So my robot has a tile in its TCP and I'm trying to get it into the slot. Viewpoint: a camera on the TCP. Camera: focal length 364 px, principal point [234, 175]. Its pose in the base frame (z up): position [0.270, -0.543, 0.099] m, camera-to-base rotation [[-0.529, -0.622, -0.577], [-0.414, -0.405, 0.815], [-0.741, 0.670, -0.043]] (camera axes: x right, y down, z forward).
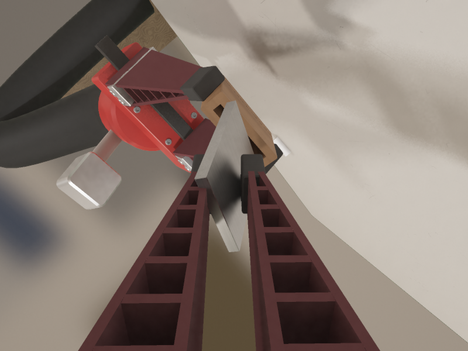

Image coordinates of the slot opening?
[240, 134]
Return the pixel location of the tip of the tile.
[243, 134]
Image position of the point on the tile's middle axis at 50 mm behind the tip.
[220, 210]
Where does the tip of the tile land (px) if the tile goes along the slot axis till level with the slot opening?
[242, 130]
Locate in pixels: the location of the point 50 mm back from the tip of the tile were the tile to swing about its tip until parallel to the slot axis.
[248, 197]
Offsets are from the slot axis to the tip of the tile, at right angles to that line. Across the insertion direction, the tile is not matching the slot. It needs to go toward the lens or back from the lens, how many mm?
Back from the lens, 2.0 mm.
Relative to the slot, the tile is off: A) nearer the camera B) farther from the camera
A
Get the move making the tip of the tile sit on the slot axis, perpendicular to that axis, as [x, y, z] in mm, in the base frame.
[-1.2, 0.5, 1.9]
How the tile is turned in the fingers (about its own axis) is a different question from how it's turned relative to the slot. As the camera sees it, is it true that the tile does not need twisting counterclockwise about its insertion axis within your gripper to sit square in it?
Yes
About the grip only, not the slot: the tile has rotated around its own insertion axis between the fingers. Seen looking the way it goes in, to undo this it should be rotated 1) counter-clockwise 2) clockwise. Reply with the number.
2
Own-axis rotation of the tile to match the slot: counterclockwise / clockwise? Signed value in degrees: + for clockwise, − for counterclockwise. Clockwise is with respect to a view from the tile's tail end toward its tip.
-21
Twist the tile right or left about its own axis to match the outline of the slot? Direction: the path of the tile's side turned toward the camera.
Left
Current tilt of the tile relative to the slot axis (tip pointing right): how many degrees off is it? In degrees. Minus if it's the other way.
11
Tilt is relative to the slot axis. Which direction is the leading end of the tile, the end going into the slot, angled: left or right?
right
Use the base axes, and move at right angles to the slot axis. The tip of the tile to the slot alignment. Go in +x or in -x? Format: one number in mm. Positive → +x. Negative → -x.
-1.2
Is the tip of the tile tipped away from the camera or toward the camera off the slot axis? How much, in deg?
Toward, 6 degrees
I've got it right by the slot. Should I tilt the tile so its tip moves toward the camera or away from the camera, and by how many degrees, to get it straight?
Tip away from the camera, 6°
